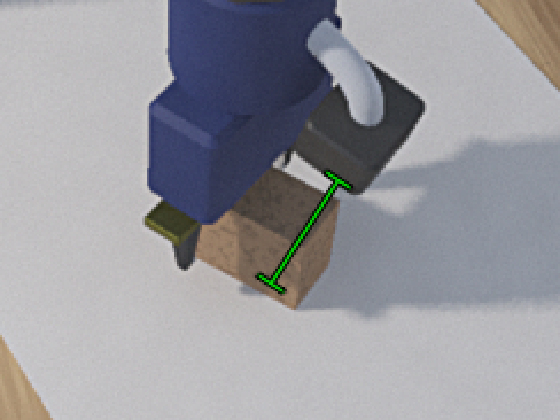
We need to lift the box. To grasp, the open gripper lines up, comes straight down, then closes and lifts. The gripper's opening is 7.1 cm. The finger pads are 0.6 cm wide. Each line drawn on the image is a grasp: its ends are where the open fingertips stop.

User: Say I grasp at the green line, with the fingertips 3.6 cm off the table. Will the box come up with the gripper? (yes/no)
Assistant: yes
